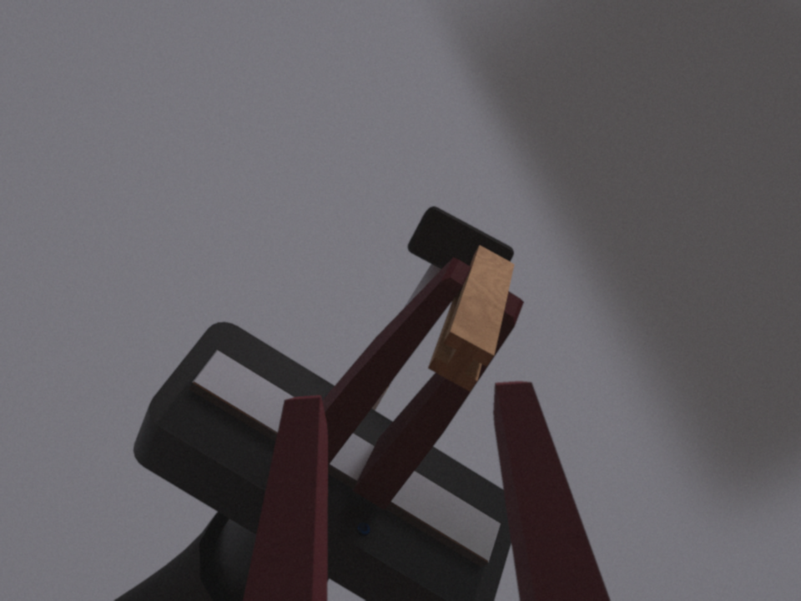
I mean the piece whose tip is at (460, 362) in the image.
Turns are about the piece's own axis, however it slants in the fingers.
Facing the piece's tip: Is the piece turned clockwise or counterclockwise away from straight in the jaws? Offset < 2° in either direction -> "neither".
Counterclockwise
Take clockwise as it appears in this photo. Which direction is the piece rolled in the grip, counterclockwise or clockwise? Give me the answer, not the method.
Counterclockwise
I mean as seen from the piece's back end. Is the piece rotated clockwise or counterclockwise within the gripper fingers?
Clockwise
